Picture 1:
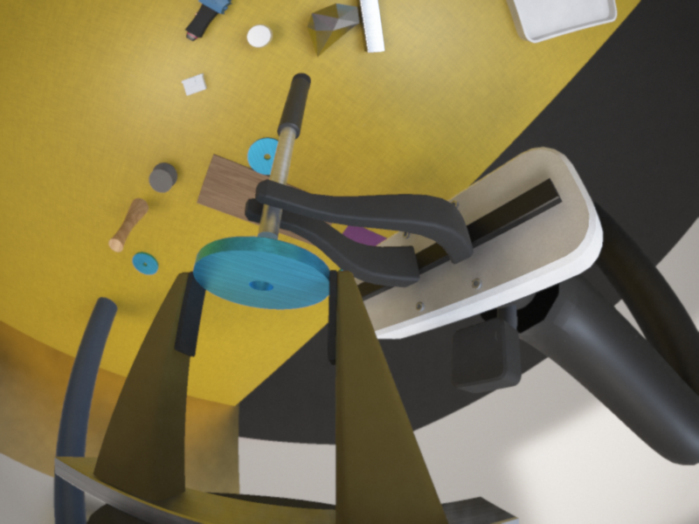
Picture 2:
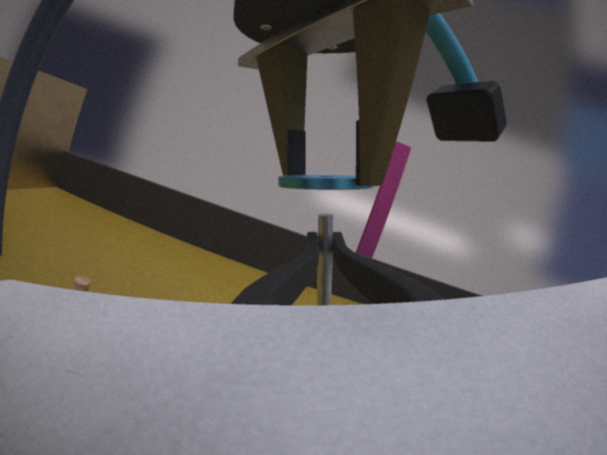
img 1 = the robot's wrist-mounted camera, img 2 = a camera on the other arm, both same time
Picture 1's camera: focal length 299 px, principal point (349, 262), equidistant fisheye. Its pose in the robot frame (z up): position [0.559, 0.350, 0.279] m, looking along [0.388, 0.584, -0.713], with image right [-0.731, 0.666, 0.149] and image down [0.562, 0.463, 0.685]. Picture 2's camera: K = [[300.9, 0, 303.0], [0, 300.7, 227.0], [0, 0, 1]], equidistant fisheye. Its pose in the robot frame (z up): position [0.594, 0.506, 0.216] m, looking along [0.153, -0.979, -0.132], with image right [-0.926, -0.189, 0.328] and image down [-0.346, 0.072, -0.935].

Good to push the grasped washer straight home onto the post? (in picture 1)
Yes. It's lined up and straight, so slide it straight on.
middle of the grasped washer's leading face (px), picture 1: (262, 273)
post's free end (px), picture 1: (267, 237)
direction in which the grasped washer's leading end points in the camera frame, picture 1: [0.00, -0.88, 0.47]
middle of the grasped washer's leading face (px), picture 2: (326, 186)
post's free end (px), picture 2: (325, 214)
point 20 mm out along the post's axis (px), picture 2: (326, 166)
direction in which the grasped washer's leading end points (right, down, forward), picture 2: [0.00, 0.98, 0.21]
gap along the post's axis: 12.0 mm
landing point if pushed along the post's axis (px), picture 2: (325, 214)
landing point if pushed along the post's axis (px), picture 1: (268, 237)
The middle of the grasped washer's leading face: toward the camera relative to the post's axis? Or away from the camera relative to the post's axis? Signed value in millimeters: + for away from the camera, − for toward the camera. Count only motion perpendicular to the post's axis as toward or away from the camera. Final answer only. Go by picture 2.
-0.2
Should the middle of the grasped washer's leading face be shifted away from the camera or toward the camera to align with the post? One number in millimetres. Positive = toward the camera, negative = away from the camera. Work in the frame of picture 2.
-0.2
